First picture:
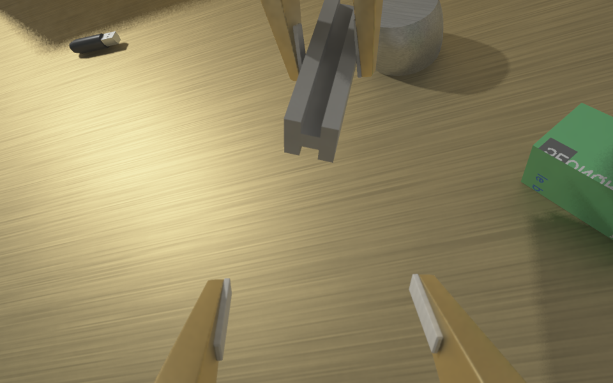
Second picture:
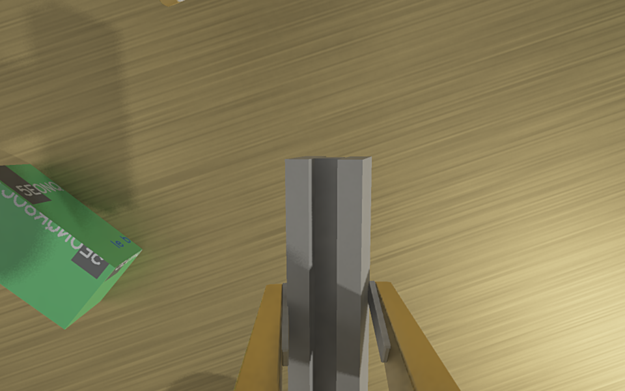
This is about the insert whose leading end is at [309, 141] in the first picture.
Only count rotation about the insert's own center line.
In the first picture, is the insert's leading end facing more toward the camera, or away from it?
toward
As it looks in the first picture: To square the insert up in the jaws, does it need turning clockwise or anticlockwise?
anticlockwise
